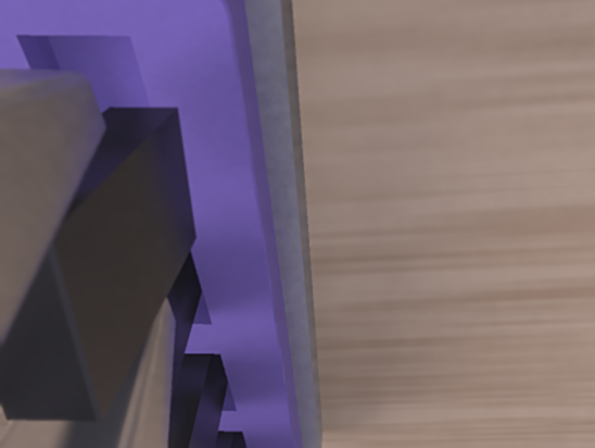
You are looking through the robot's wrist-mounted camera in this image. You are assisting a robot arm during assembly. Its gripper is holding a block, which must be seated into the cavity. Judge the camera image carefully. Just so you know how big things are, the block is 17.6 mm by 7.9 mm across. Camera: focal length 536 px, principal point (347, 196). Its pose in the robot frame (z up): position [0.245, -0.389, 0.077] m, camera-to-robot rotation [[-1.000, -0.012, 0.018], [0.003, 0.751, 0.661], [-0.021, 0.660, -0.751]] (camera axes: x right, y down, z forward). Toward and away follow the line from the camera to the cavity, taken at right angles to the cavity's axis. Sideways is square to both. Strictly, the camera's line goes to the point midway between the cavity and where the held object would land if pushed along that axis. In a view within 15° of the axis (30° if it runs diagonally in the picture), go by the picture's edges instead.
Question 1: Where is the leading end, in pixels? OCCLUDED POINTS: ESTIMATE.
(156, 175)
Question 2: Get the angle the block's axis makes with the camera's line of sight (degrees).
31°
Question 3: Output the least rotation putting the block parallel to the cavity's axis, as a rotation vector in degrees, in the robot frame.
[-15, 1, 0]
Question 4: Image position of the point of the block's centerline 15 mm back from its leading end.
(106, 236)
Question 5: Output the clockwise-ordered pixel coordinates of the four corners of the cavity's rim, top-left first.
(15, 34), (130, 35), (173, 188), (81, 187)
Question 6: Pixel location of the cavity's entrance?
(103, 120)
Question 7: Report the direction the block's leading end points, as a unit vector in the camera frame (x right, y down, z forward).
[0.01, -0.44, 0.90]
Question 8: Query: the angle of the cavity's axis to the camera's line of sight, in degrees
41°
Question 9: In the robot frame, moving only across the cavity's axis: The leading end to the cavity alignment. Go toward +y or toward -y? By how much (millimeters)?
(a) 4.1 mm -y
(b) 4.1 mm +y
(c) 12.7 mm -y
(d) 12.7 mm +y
a
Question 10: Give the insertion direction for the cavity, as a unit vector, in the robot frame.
[0.00, 0.00, -1.00]
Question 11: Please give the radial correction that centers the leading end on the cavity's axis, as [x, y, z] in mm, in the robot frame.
[7.6, -4.1, 0.0]
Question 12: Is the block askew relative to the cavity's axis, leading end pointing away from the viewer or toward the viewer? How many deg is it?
away, 13°
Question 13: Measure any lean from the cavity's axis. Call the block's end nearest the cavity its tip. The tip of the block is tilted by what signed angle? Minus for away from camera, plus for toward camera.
-13°
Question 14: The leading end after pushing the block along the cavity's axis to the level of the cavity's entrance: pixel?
(169, 146)
